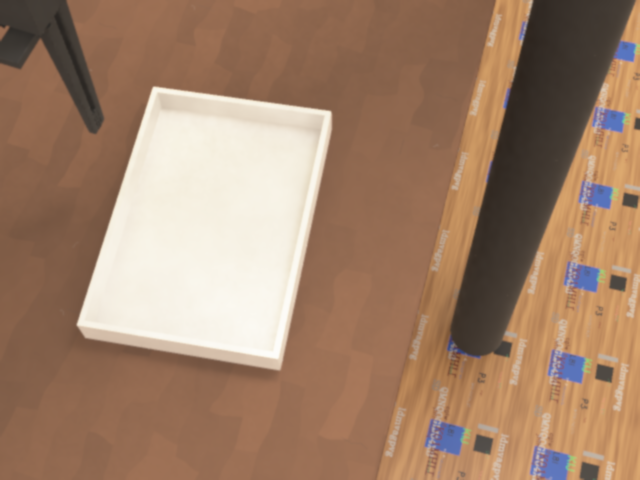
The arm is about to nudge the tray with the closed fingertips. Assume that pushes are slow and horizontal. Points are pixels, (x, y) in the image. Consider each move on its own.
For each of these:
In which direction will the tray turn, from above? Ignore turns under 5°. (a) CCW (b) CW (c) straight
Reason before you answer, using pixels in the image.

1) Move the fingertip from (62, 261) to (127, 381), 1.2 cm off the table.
Center of mass: (213, 223)
Looking along the push, its line passes 10.7 cm right of the center of mass.
Pushing on the right turns it counterclockwise.
Answer: a

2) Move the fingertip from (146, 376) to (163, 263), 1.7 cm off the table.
Center of mass: (213, 223)
Looking along the push, its line passes 3.0 cm left of the center of mass.
Pushing on the left turns it clockwise.
Answer: b
